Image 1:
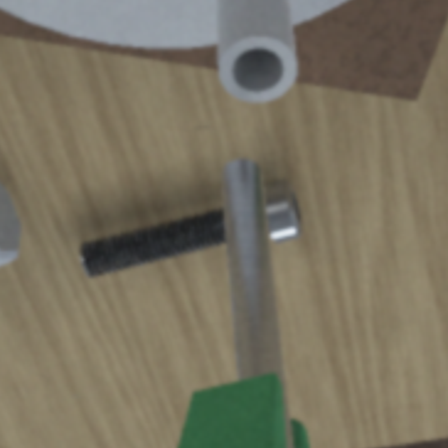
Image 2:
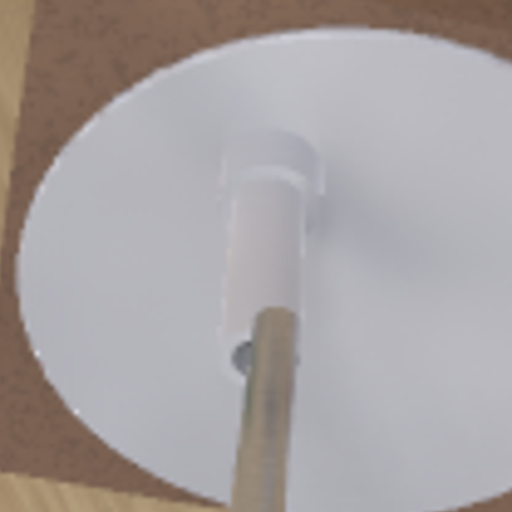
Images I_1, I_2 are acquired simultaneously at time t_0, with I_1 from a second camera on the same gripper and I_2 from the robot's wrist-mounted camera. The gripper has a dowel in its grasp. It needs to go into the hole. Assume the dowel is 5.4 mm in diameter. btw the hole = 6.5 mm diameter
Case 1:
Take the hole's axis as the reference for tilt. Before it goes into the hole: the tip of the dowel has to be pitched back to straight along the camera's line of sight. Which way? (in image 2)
Toward the lens
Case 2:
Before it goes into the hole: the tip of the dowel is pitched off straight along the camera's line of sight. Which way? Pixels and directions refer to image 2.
Away from the lens
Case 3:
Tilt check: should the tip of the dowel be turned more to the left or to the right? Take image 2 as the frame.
left
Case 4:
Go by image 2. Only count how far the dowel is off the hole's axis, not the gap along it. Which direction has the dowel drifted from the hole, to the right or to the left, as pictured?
It has drifted to the right.
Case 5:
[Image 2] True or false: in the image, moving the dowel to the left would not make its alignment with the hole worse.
True
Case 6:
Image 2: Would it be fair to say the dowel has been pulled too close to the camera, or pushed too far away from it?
pulled
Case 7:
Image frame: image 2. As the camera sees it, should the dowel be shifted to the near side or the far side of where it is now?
the far side
